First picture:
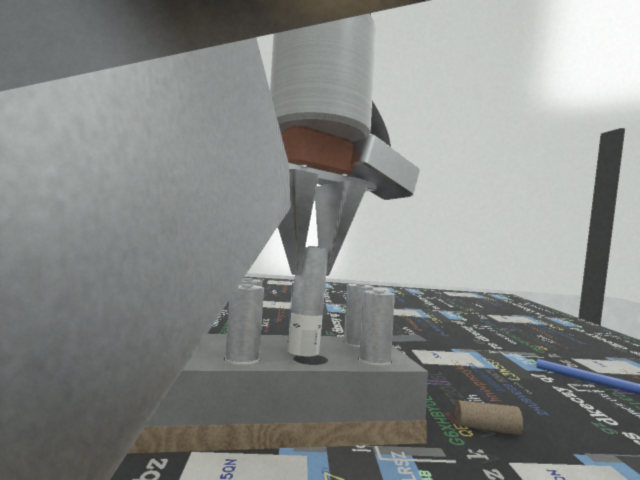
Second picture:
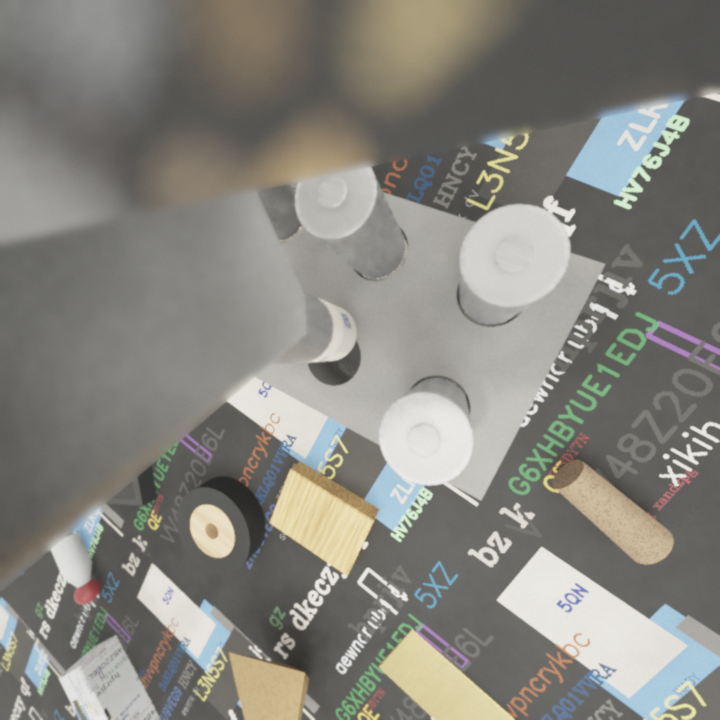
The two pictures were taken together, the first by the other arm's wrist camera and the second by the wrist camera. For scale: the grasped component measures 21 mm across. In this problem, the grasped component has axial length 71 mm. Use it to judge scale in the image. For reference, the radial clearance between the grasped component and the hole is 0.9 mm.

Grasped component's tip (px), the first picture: (303, 352)
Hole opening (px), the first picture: (310, 359)
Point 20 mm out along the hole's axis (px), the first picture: (312, 328)
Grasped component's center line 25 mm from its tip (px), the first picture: (306, 314)
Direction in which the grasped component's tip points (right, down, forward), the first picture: [-0.09, 0.99, -0.05]
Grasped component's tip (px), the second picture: (330, 333)
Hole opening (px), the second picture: (333, 356)
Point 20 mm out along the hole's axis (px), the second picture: (311, 357)
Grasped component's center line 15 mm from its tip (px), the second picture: (315, 330)
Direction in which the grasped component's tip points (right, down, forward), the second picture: [0.25, -0.02, 0.97]
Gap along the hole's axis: 2.2 mm
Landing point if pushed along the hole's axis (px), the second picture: (332, 333)
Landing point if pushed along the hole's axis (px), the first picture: (303, 355)

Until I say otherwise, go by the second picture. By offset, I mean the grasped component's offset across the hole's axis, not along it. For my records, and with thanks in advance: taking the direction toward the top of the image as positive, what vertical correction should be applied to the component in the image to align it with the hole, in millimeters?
-8.9 mm

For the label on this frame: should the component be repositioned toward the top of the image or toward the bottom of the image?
Bottom

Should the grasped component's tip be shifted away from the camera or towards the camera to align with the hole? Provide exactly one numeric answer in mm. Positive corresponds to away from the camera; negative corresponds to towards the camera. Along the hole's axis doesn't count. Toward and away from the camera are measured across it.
-0.8

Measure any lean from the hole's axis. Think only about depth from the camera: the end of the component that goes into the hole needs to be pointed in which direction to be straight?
Toward the camera

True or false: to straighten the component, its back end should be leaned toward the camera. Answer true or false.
false

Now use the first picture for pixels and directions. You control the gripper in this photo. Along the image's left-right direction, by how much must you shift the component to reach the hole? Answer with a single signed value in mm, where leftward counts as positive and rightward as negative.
-5.2 mm

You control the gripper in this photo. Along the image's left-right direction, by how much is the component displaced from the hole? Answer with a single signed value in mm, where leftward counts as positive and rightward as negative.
+5.2 mm
